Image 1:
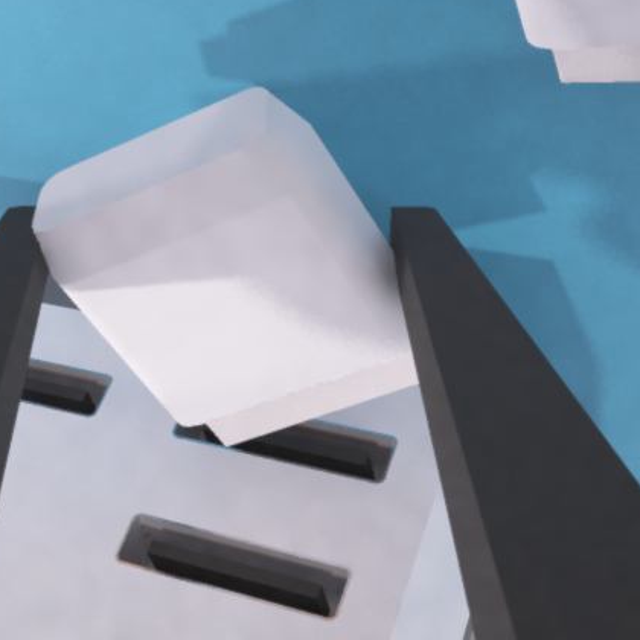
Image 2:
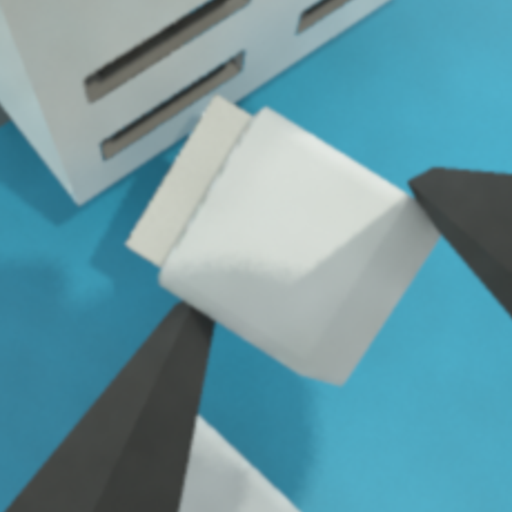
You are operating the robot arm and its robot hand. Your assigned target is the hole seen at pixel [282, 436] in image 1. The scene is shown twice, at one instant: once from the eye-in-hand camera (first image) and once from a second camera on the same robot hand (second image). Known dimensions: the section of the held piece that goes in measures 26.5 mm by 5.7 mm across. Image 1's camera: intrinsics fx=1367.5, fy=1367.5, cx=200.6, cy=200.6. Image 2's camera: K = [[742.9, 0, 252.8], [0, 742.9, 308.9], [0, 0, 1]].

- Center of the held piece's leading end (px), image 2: (173, 172)
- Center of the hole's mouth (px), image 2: (174, 105)
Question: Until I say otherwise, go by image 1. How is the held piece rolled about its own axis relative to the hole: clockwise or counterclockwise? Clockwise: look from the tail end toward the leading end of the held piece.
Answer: Counterclockwise
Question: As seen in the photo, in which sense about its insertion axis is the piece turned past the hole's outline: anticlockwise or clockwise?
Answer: anticlockwise
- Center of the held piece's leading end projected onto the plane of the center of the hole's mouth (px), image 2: (141, 132)
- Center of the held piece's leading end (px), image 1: (326, 396)
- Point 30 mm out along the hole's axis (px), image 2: (295, 253)
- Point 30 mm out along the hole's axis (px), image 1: (231, 281)
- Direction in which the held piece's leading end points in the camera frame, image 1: [0.51, 0.68, 0.52]
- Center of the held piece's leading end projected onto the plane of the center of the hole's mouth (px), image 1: (336, 435)
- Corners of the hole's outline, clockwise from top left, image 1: (191, 395), (396, 439), (381, 482), (173, 434)
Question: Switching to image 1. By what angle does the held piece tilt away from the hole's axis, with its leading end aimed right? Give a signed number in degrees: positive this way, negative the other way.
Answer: 16
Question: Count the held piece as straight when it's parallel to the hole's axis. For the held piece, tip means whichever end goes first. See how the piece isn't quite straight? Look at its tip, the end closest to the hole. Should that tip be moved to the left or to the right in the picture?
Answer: Left
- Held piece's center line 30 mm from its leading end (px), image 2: (338, 276)
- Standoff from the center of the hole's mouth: 8.2 mm
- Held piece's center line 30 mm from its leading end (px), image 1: (193, 220)
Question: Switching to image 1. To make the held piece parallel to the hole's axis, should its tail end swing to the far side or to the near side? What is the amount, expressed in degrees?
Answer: Near side, 12 deg
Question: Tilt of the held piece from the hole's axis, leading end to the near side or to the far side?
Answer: Near side
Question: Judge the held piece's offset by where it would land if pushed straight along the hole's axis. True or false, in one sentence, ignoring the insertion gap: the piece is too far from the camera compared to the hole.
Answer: False, it is not too far from the camera.
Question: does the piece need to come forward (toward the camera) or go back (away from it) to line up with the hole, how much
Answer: back, 2.1 mm
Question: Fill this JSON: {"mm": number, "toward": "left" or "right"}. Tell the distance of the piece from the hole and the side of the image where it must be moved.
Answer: {"mm": 6.3, "toward": "left"}
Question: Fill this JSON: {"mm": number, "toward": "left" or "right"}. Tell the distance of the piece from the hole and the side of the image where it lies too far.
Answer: {"mm": 6.3, "toward": "right"}
